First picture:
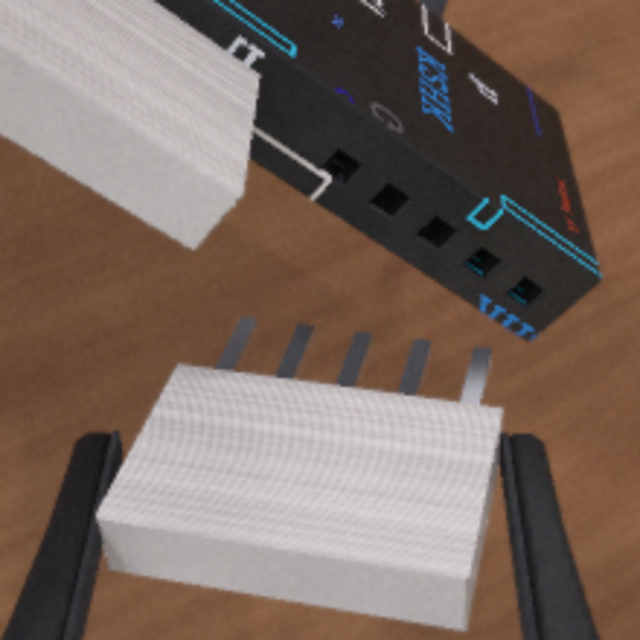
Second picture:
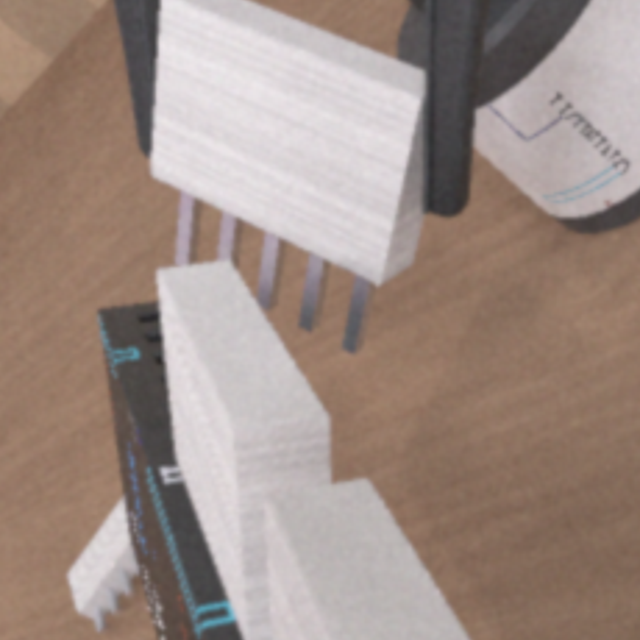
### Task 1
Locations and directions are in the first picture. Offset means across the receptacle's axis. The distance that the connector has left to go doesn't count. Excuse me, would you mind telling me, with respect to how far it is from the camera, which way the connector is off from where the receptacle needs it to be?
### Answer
Too far from the camera
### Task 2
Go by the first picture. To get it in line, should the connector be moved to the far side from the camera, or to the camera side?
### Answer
To the camera side, 12.4 mm.
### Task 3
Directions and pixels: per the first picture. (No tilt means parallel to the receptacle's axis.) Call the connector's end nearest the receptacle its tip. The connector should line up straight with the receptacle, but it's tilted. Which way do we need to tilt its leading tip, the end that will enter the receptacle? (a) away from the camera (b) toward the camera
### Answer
b
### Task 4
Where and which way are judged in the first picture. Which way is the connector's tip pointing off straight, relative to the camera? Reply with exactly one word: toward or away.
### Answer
away
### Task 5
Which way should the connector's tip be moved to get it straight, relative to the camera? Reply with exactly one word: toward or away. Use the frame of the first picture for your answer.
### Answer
toward
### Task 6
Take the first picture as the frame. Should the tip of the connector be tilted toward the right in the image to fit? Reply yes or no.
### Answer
no
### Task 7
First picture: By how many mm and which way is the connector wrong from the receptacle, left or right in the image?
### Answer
10.2 mm left
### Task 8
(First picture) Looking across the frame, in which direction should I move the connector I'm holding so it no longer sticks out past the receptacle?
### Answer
To the right.
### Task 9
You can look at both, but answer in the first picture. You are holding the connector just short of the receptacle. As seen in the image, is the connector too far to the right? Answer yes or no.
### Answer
No
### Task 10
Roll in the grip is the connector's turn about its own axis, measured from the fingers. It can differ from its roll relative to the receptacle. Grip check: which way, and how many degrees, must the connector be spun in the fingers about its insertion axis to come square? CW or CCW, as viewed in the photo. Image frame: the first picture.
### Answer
CW 1.8°
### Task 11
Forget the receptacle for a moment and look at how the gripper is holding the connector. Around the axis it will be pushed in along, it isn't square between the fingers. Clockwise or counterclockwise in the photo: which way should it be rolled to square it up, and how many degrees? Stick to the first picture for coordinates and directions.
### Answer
clockwise, 1.8 degrees
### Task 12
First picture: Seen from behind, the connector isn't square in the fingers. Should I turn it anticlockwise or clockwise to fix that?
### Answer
clockwise
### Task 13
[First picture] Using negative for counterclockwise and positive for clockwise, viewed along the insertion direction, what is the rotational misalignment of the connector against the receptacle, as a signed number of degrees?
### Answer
-40.2°
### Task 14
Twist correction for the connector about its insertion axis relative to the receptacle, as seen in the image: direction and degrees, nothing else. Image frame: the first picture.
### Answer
clockwise 40.2°
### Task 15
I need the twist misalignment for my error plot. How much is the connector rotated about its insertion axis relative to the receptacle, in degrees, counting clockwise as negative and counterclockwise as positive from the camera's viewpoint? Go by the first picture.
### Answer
40.2°
